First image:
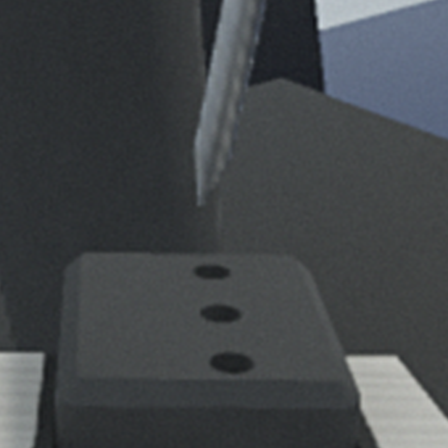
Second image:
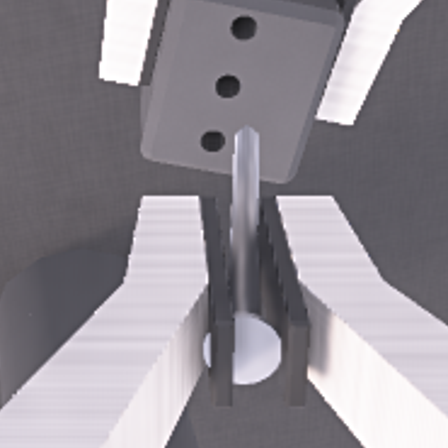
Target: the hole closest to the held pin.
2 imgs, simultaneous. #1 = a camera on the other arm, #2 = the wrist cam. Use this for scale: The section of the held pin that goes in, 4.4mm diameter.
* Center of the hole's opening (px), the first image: (220, 313)
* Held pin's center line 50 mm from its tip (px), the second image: (244, 247)
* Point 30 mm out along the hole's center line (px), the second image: (238, 165)
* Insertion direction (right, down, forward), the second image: [0.00, -0.55, 0.84]
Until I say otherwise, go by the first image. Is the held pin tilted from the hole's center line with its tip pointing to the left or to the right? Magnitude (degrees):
Left, 8 degrees
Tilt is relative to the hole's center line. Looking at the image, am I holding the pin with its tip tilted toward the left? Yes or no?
Yes
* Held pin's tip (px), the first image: (201, 204)
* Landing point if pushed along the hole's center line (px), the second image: (241, 92)
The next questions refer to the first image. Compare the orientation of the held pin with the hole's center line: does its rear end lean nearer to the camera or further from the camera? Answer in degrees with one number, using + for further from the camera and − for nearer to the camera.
-7
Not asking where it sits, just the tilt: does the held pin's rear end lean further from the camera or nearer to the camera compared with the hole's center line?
Nearer
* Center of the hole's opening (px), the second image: (227, 86)
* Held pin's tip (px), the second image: (247, 126)
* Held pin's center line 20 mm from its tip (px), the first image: (236, 40)
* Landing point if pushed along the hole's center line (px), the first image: (196, 310)
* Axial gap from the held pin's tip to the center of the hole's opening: 13.9 mm
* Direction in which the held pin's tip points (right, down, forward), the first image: [-0.14, 0.81, 0.57]
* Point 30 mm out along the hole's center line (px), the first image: (237, 69)
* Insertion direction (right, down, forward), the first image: [-0.01, 0.88, 0.47]
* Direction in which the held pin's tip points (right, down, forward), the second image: [0.10, -0.41, 0.91]
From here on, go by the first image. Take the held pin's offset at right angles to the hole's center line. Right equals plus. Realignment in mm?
3.1 mm
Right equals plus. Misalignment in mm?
-3.1 mm
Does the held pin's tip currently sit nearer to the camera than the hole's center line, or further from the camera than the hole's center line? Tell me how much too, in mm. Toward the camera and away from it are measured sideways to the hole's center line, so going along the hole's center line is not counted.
Further, 0.4 mm
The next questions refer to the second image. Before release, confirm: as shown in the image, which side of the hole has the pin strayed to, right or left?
Right
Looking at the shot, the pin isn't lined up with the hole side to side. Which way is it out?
Right
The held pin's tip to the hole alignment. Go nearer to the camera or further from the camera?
Nearer
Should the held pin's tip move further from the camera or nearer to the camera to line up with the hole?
Nearer
